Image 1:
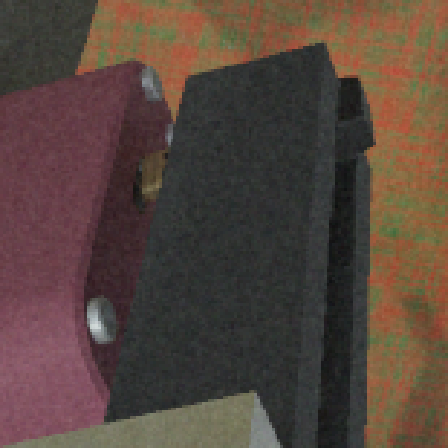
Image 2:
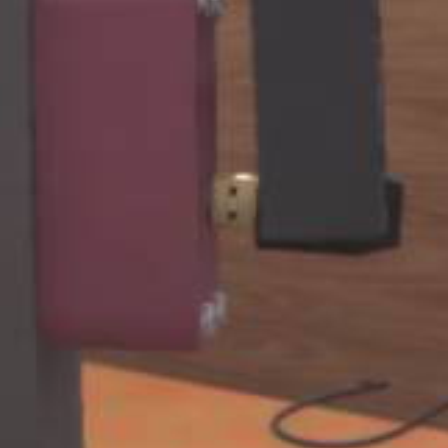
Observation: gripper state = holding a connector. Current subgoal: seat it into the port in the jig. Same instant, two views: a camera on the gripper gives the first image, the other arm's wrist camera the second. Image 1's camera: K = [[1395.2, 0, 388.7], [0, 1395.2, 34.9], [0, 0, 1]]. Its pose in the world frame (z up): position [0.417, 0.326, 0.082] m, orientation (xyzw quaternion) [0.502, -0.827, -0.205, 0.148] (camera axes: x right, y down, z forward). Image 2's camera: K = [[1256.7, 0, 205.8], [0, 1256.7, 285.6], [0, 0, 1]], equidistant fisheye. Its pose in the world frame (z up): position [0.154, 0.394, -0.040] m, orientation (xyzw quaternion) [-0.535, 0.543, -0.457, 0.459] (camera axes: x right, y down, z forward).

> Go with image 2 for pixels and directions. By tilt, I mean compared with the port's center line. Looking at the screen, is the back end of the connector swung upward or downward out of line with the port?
downward
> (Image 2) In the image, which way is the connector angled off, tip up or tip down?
Tip up
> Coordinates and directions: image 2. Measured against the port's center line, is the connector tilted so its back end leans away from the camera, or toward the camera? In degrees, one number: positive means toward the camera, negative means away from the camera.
-1.1
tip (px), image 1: (144,179)
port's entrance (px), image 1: (141,185)
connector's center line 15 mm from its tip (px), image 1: (261,142)
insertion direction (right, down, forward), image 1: [-0.96, 0.26, 0.10]
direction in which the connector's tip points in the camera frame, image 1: [-0.95, 0.30, 0.06]
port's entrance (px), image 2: (209,196)
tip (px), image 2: (212,201)
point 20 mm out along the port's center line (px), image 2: (343,197)
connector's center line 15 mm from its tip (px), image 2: (312,207)
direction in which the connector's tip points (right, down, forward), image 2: [-0.99, -0.07, 0.15]
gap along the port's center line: 0.4 mm
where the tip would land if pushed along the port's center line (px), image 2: (209,201)
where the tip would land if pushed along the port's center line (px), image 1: (141,180)
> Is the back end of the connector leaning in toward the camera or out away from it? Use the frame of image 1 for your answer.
away
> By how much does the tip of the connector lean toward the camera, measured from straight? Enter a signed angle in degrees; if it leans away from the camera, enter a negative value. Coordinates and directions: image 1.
2.3°
